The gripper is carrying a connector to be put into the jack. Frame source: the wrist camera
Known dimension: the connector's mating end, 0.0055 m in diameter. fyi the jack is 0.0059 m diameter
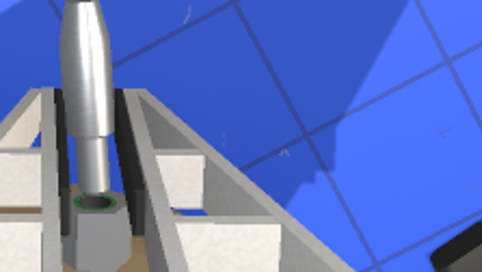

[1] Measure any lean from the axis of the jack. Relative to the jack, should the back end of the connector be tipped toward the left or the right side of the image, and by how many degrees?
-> Toward the right side, 5 degrees
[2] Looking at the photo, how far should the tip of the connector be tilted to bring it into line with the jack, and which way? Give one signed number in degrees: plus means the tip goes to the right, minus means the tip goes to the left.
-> -5°
